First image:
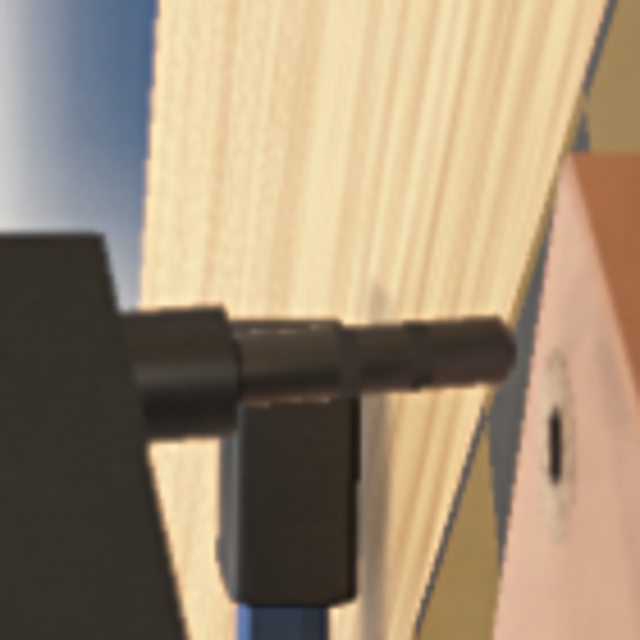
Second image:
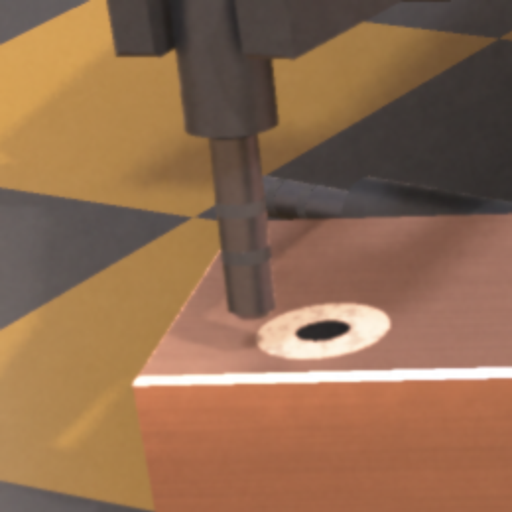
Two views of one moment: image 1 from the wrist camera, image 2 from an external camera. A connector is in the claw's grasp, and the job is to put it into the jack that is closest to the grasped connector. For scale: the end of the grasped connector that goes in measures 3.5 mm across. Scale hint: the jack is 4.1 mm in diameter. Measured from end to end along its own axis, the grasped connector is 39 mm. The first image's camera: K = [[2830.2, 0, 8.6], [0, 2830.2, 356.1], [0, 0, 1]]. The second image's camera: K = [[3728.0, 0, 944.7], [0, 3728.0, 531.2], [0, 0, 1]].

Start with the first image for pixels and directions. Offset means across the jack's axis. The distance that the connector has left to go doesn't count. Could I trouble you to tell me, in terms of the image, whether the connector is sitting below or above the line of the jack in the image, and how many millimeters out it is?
Above, 5 mm
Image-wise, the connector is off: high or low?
High
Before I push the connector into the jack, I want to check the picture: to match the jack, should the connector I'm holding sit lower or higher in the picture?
lower
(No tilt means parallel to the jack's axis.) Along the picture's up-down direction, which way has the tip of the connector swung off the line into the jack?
Upward
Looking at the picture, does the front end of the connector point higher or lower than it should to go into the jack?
higher
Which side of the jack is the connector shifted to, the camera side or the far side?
The camera side, 1 mm.
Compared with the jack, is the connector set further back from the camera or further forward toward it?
Further forward
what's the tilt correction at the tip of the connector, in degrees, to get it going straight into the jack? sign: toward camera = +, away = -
+4°
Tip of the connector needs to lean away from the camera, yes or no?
No
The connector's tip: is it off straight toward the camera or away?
Away, by 4°.
